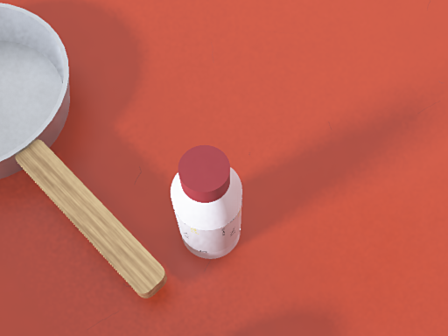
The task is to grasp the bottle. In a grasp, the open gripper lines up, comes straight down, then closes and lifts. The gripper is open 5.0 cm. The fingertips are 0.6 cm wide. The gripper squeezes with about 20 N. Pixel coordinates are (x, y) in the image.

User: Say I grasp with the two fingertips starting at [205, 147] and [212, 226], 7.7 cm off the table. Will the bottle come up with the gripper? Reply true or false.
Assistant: true
